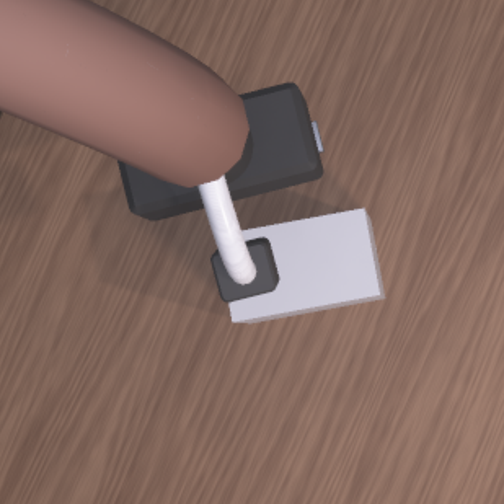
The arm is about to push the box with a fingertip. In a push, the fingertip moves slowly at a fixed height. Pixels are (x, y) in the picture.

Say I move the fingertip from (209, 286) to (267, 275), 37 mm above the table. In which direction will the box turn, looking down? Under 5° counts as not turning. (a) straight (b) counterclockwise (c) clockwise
a
